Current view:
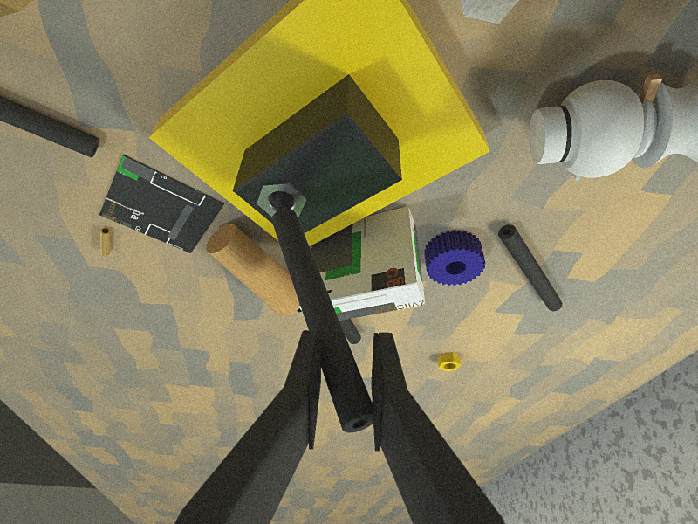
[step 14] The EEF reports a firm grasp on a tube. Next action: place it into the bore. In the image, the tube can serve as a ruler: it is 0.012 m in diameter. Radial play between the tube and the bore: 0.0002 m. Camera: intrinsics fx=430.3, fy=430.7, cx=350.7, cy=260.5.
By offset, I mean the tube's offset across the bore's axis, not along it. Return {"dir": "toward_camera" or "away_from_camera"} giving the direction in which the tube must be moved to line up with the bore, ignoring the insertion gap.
{"dir": "toward_camera"}
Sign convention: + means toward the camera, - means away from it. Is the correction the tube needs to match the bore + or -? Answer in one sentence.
The correction is +.
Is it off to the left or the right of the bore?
right
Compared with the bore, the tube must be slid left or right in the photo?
Left
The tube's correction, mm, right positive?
-3 mm
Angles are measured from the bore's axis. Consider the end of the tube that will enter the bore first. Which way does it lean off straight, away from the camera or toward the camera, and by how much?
Away from the camera, 7°
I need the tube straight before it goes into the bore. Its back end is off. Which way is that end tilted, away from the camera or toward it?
Toward the camera.
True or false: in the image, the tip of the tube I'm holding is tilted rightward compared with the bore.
False
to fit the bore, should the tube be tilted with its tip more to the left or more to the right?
right
